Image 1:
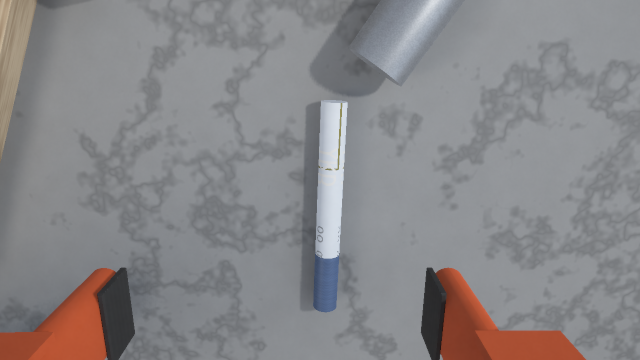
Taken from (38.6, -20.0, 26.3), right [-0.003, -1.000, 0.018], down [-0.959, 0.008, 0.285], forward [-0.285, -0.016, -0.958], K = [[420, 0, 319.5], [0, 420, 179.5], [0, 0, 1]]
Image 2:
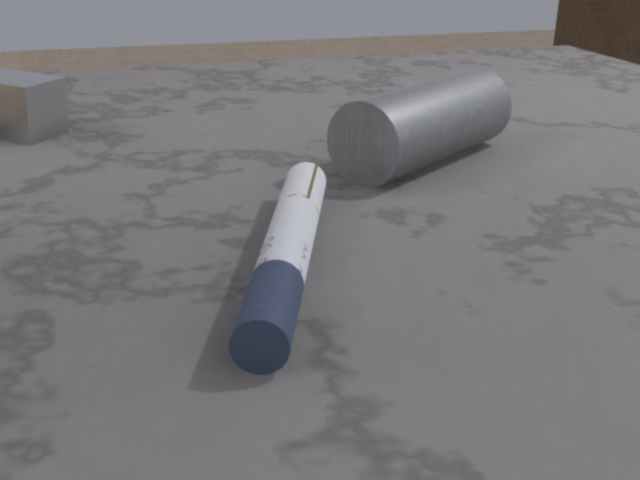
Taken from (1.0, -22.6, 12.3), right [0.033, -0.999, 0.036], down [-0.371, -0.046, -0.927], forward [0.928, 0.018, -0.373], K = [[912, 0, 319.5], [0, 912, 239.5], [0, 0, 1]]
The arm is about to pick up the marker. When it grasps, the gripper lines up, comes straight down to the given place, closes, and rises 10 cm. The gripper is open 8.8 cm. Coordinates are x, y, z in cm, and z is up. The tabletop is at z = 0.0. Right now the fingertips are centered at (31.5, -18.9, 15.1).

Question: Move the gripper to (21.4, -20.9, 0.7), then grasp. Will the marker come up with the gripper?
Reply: Yes.

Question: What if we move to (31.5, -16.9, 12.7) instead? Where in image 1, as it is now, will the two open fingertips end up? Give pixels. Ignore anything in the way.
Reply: (101, 261) and (348, 261)

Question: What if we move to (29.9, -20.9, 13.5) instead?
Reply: (212, 312) and (462, 312)

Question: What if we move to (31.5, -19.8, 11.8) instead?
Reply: (190, 251) and (422, 251)

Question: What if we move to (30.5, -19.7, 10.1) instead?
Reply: (203, 254) and (410, 254)
